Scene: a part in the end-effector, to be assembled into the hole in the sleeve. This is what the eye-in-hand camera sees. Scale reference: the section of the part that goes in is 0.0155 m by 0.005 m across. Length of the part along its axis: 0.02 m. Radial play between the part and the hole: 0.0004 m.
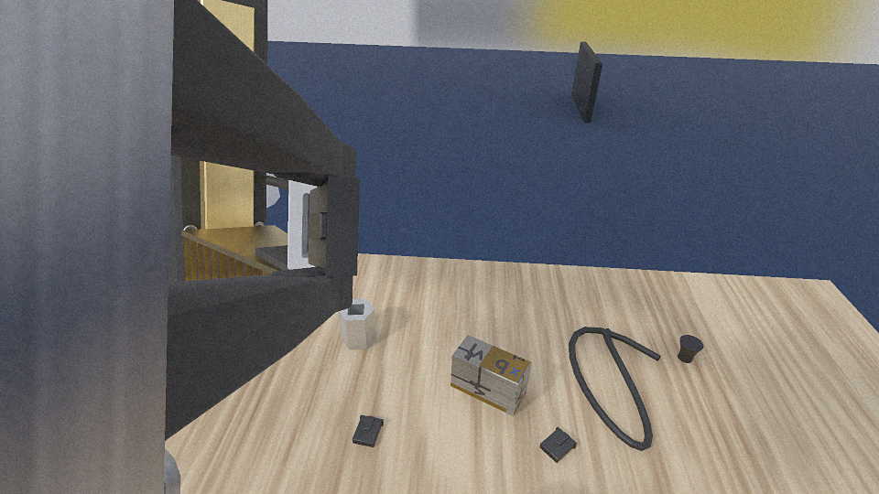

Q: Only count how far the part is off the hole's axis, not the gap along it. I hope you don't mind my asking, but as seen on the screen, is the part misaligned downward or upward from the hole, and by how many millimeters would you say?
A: Upward, 3 mm

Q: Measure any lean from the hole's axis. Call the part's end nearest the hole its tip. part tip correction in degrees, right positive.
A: 19

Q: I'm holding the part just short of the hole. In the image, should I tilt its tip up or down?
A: Up

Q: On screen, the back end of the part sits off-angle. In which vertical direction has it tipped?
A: Up

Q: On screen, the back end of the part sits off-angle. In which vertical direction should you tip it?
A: Down

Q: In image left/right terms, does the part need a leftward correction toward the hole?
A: Yes
